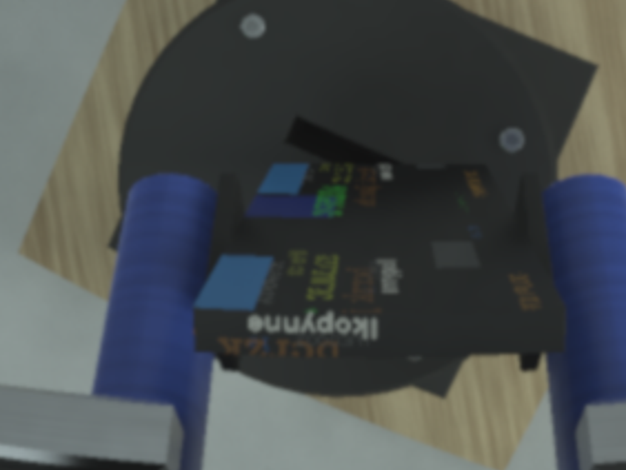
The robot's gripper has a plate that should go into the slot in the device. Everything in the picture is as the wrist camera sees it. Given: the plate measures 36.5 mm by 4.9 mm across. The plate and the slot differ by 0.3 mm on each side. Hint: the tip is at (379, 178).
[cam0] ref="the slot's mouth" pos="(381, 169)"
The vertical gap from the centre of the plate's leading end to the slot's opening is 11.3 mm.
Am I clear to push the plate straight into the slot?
Not yet. Swing the plate's rear end 2.3° left and 3.4° up in the image, pivoting on its tip. Twist it 23.7° clockwise, as seen from its rear end. Then guide it straight in.
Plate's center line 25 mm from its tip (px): (379, 210)
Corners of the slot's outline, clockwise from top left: (295, 115), (479, 195), (467, 222), (283, 142)
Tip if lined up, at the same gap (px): (378, 178)
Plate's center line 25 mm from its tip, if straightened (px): (372, 201)
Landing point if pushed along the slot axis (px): (382, 169)
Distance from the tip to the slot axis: 0.2 mm
